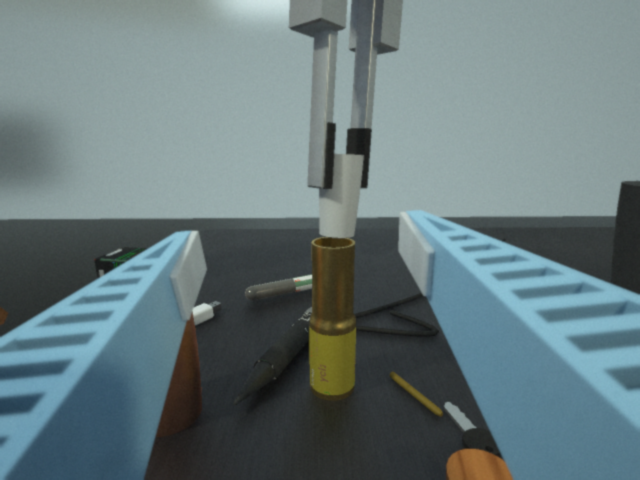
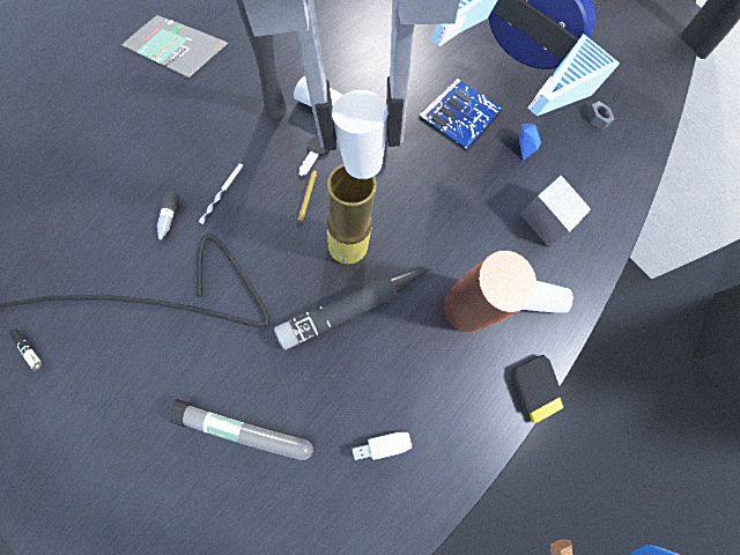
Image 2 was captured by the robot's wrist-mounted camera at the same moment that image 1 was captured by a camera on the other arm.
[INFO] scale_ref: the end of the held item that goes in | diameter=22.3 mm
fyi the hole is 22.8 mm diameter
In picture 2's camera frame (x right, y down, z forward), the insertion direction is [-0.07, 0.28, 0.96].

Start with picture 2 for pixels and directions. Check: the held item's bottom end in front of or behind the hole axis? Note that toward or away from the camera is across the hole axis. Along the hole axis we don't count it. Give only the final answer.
behind
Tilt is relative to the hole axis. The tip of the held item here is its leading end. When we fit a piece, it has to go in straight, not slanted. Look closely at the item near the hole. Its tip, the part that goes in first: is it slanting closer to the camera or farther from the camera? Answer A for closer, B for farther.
B
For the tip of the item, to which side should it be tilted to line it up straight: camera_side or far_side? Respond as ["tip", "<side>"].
["tip", "camera_side"]
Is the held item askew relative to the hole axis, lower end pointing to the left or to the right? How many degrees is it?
right, 5°
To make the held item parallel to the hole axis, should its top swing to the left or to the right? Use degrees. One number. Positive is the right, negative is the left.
5
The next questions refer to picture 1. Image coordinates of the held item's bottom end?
(336, 234)
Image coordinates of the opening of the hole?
(333, 242)
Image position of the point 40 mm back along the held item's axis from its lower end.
(341, 161)
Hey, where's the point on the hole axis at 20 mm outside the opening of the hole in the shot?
(333, 208)
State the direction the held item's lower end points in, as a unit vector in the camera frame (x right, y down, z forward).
[-0.05, 0.98, 0.20]
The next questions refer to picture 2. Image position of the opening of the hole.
(352, 183)
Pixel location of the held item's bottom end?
(363, 162)
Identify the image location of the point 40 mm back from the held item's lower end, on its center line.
(360, 116)
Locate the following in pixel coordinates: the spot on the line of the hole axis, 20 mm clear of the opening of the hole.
(353, 163)
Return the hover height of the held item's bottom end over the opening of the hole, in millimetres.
7.4 mm
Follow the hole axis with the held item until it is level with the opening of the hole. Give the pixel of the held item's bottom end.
(362, 169)
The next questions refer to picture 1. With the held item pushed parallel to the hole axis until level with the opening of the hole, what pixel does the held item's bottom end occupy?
(336, 247)
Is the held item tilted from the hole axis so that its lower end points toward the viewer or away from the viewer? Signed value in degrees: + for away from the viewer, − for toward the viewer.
-4
